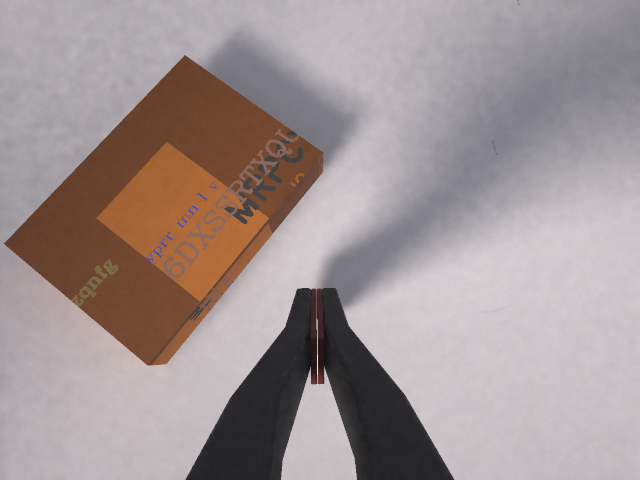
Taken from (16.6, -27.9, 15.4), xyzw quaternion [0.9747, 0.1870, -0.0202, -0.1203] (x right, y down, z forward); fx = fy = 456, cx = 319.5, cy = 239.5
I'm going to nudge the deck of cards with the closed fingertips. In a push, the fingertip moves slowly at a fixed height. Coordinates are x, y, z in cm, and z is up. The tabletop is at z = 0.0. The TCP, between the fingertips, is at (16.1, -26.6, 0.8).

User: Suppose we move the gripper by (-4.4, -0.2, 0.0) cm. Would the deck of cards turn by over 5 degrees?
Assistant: Yes.

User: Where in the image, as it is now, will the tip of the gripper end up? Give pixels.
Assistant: (187, 263)

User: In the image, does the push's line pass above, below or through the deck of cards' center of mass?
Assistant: Below it
